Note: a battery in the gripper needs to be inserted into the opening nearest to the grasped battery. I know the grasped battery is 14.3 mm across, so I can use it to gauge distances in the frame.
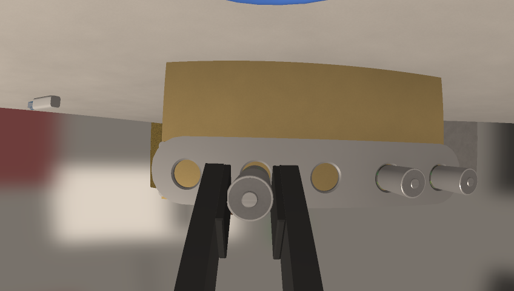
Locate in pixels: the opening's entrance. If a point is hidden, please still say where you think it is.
(255, 176)
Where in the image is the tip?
(254, 180)
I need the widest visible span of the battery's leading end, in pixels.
30 px
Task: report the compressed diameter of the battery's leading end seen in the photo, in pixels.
29 px
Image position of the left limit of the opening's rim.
(241, 176)
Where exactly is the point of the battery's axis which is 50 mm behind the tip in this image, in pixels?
(249, 199)
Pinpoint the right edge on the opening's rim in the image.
(270, 176)
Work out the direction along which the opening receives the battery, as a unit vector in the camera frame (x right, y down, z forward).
[0.02, -0.01, 1.00]
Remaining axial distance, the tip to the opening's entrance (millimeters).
Hard to tell from nearly end-on: roughly 1 to 17 mm. A look from the side would settle it.
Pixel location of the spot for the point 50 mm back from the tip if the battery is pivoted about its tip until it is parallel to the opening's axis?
(251, 199)
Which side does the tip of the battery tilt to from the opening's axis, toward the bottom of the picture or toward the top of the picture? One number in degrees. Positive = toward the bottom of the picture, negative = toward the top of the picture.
0
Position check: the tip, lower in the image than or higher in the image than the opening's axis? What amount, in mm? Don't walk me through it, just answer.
Lower, 0.6 mm
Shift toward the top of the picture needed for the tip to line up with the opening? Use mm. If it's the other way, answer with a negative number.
0.6
